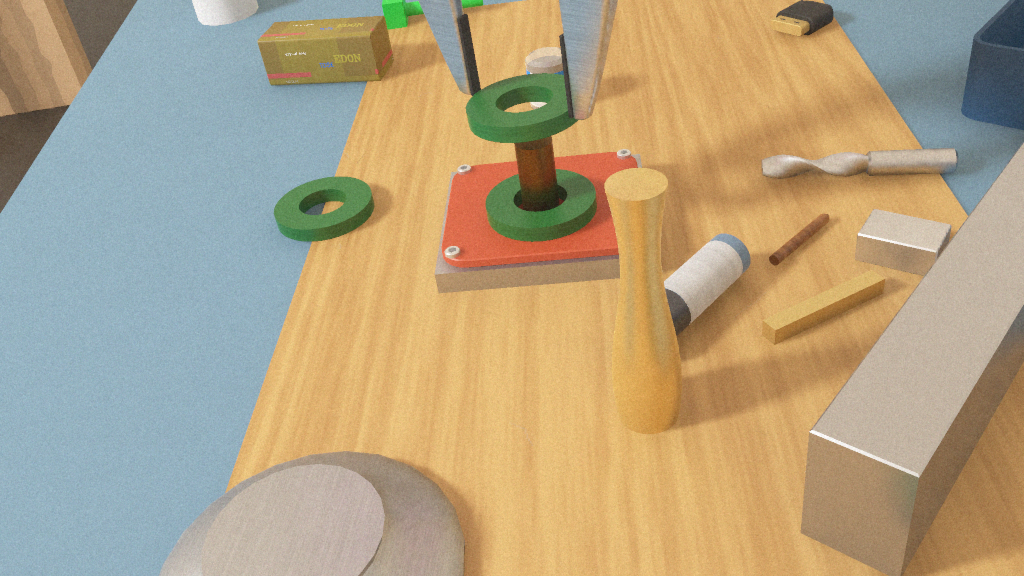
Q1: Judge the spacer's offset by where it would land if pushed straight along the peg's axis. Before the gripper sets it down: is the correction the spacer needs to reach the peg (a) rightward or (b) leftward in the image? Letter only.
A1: a
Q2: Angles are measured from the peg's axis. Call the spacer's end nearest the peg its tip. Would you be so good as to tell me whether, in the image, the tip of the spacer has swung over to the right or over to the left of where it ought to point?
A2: It has swung 2° over to the right.
